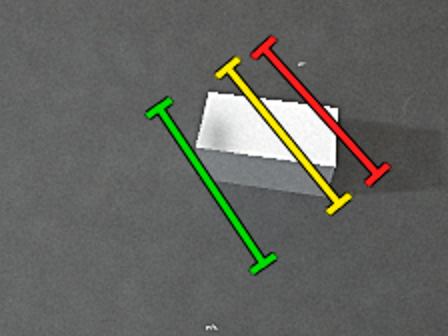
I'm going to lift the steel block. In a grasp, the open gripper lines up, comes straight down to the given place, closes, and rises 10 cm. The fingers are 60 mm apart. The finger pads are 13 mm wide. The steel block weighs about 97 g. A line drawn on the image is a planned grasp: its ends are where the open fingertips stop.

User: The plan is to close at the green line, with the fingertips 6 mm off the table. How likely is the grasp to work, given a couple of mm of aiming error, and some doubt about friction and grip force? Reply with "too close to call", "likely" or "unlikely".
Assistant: unlikely
